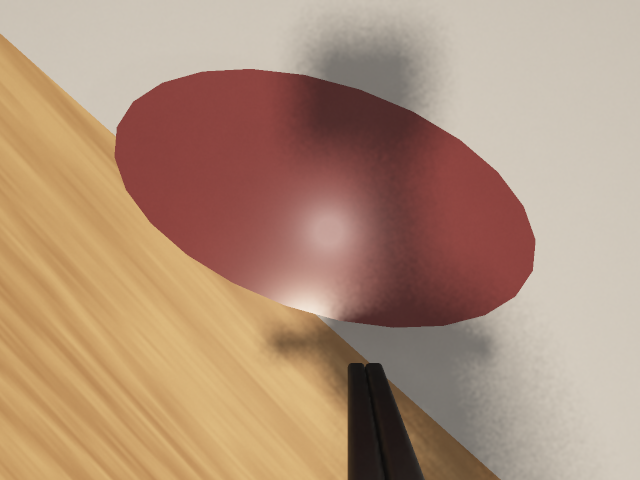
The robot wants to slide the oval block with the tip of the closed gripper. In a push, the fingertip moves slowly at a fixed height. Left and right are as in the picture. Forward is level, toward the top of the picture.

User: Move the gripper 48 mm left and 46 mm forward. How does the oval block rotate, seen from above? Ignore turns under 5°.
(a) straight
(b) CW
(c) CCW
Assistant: b

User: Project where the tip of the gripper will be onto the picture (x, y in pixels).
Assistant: (245, 261)
